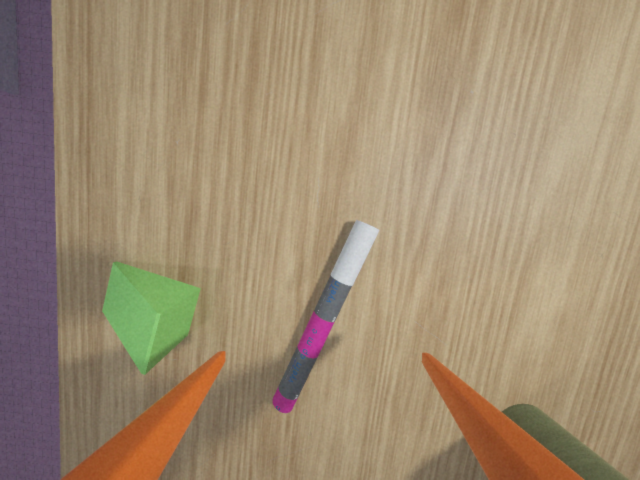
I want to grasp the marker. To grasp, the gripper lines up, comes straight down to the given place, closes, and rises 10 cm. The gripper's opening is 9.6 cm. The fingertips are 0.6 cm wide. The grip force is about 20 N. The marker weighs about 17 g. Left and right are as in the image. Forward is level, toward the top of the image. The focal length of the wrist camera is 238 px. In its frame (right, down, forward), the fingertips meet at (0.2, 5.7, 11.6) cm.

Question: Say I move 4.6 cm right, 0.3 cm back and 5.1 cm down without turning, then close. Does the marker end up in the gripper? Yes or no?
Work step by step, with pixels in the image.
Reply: Open fingertips: (320, 316) and (457, 317)
Their height above the table: 0.3 cm
Way in: a finger hits the marker at (319, 328).
Answer: No

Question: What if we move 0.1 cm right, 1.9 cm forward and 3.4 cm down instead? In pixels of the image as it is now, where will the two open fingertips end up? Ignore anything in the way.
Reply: (247, 295) and (402, 295)
